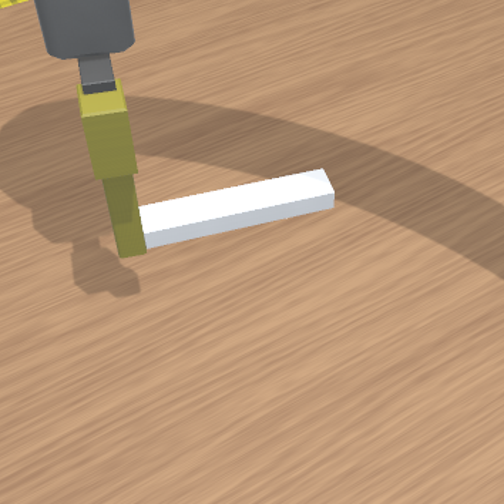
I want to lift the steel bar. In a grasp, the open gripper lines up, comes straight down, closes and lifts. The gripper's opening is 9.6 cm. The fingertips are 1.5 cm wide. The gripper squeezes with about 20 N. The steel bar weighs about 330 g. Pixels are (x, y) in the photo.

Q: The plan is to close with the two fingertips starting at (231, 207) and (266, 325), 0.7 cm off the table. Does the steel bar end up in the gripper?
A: No.
